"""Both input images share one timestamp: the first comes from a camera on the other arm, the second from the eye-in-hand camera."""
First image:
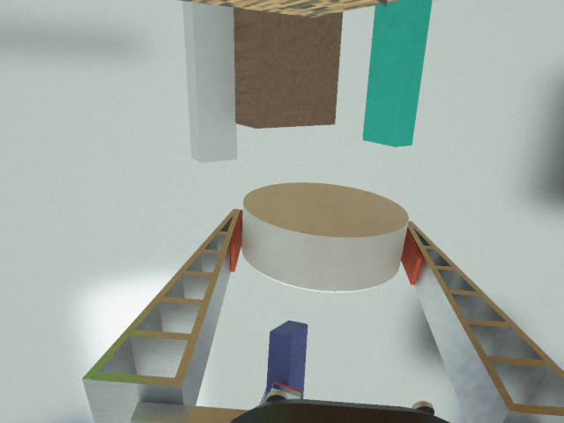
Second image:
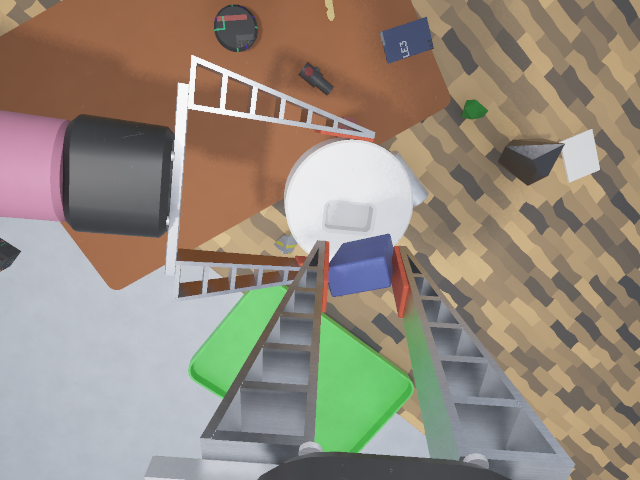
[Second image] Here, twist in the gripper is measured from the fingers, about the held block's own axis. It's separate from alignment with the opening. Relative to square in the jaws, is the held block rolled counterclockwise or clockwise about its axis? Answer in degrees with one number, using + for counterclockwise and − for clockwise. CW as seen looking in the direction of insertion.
+19
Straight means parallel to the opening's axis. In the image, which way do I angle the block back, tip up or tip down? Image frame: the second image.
Tip up
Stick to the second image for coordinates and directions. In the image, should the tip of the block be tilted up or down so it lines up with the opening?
up
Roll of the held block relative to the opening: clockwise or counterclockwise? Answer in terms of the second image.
counterclockwise
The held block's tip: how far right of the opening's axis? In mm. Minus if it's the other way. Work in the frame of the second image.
+0.8
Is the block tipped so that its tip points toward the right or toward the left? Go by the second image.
Its tip points toward the right.
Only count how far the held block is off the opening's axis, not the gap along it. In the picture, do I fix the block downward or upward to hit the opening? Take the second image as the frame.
Fix it upward in the picture.
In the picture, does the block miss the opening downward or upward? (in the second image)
It misses downward in the picture.
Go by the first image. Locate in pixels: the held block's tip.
(289, 327)
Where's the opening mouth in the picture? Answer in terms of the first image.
(305, 250)
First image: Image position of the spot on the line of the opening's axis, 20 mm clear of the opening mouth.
(302, 284)
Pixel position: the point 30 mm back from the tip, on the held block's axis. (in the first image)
(286, 380)
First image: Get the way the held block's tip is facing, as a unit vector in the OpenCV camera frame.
[0.06, -1.00, -0.01]
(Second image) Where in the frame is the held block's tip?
(368, 250)
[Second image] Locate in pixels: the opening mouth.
(349, 218)
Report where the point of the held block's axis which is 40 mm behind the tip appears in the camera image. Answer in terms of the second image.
(358, 274)
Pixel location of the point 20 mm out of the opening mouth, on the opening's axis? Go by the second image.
(356, 226)
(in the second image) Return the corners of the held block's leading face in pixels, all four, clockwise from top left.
(342, 243), (389, 234), (394, 256), (348, 265)
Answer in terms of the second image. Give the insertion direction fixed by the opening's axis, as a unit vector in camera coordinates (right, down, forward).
[-0.12, -0.29, 0.95]
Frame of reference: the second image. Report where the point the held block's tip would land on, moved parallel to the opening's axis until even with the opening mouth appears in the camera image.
(350, 225)
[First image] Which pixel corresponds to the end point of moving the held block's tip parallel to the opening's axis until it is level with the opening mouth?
(296, 248)
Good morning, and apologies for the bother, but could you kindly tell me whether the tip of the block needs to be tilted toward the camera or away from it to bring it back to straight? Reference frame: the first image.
Toward
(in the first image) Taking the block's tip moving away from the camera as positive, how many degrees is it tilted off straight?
19°
